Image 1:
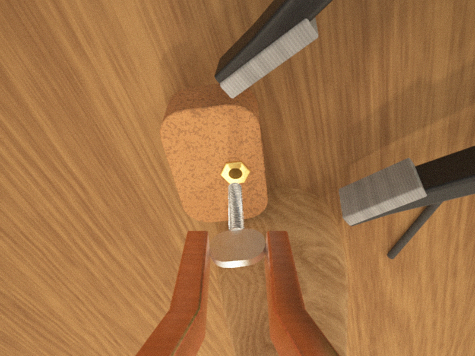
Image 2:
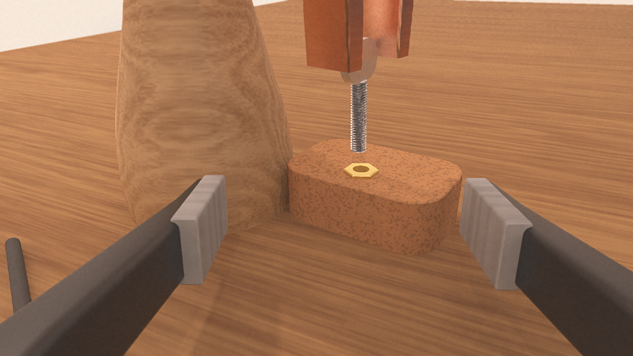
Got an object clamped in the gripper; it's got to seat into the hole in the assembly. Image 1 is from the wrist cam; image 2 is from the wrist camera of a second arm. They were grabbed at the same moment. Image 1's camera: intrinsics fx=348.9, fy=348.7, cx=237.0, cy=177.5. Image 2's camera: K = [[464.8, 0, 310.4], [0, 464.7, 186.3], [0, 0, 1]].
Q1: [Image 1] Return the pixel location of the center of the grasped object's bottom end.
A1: [234, 187]
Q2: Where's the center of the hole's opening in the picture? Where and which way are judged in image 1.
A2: [235, 173]
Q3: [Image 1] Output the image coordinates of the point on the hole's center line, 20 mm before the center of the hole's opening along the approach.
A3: [235, 204]
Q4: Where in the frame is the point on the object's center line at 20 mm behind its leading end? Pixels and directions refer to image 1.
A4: [236, 220]
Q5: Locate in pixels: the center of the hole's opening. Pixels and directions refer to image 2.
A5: [361, 169]
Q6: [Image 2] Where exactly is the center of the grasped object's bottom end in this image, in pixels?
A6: [358, 150]
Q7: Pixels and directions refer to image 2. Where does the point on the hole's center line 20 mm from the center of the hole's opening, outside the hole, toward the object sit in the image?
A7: [362, 119]
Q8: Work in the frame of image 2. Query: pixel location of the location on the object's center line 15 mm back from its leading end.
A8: [358, 112]
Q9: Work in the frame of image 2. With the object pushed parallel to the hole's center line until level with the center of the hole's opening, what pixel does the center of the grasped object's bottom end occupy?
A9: [357, 167]
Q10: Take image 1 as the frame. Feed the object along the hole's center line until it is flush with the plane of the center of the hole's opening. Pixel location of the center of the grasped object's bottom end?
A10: [235, 176]
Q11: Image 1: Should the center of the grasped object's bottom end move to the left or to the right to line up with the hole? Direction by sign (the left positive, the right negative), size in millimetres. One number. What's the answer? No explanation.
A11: -0.2
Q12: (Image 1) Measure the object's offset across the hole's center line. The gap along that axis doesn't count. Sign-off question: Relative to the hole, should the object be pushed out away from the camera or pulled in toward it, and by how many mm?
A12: In toward the camera, 1.7 mm
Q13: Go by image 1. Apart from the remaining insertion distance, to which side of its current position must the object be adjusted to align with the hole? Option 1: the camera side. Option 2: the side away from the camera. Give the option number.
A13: 1
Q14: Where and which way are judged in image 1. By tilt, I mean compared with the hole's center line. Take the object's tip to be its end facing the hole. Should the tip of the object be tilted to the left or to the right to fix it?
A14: The tip should be tilted to the right.
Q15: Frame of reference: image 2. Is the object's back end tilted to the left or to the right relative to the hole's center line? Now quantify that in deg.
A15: left, 1 deg
